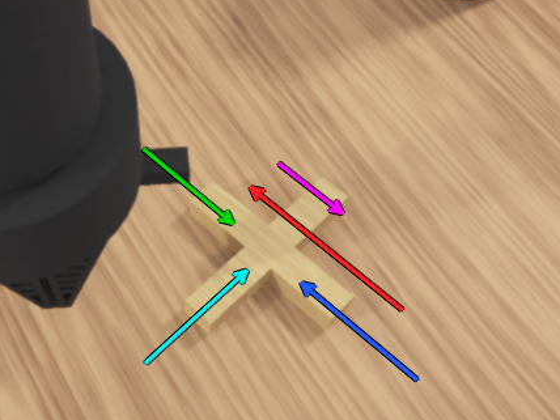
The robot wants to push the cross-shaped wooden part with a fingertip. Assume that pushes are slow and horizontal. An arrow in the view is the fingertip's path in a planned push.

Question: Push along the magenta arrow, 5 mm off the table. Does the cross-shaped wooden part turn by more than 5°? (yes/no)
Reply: yes

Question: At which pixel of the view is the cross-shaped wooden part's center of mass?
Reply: [268, 253]

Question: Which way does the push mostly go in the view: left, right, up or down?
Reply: right

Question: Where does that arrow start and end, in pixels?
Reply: From [279, 164] to [341, 212]
